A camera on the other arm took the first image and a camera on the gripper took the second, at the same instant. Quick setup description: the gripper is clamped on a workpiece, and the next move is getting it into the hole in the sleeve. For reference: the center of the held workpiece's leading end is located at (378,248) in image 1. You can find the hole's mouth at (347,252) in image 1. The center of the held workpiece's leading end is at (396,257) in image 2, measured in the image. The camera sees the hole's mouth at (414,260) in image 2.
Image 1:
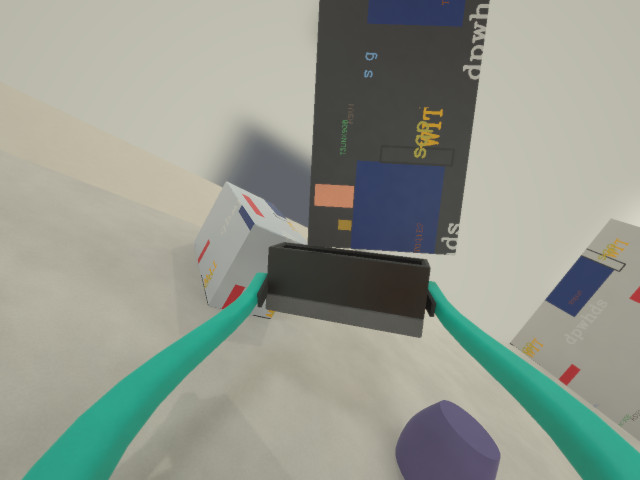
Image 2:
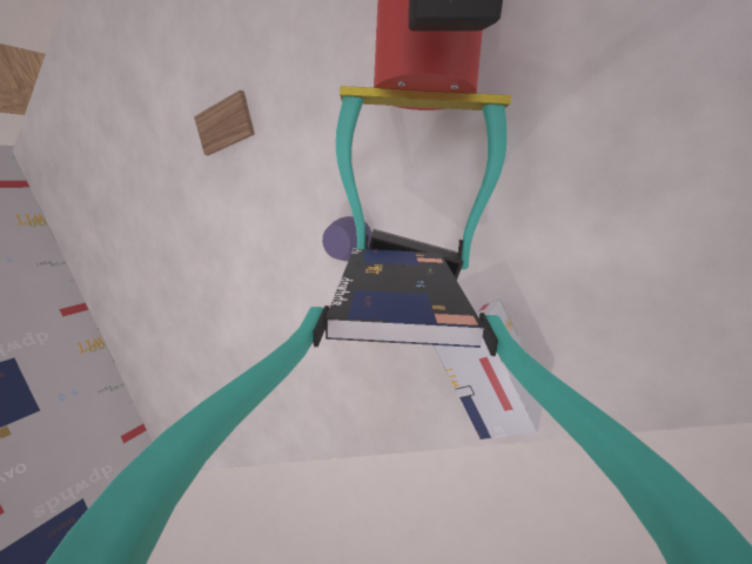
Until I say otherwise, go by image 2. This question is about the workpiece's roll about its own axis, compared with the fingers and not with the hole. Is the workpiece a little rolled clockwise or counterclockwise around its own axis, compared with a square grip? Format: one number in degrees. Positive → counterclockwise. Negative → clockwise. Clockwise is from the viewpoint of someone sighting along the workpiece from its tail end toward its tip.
-1
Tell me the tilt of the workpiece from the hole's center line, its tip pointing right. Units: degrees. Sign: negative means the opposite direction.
-1
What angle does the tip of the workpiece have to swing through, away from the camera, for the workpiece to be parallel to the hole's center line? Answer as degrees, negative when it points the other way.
-1
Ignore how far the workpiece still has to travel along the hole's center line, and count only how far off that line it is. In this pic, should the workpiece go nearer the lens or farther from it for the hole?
Farther
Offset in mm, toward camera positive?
4.6 mm
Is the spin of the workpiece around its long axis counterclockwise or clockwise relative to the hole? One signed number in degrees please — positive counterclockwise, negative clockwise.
13
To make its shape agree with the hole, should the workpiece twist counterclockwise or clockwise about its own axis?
clockwise
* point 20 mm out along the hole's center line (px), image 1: (351,206)
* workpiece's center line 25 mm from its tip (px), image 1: (384,188)
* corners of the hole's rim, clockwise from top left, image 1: (276,246), (286,243), (421,259), (423,264)
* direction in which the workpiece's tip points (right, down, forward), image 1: [-0.06, 0.98, 0.17]
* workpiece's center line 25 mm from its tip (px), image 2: (397,267)
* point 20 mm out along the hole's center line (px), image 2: (415,269)
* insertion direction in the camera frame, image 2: [0.05, -0.34, 0.94]
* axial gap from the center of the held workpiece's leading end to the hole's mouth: 3.4 mm
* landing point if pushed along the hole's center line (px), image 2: (396,256)
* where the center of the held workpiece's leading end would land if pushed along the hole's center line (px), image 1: (378,256)
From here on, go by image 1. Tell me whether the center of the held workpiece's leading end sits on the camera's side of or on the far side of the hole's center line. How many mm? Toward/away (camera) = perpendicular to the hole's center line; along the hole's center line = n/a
1.2 mm to the camera's side
